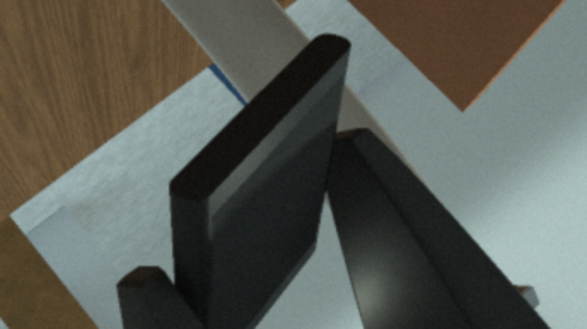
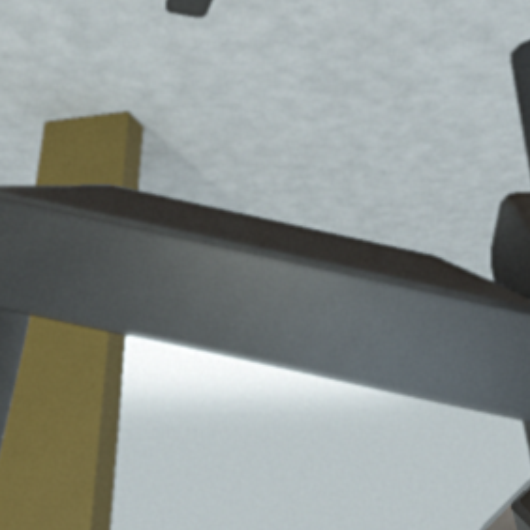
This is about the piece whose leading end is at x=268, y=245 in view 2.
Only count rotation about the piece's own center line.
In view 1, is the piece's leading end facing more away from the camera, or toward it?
Toward
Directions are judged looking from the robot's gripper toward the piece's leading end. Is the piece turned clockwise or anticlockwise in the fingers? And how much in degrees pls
13° clockwise
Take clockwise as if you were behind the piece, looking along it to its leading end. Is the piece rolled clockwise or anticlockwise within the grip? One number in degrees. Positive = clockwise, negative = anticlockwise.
13
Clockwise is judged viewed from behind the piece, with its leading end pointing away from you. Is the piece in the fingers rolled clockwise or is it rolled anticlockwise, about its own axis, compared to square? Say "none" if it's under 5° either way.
Clockwise
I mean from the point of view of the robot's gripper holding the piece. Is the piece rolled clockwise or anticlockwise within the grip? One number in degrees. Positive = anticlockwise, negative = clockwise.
-13
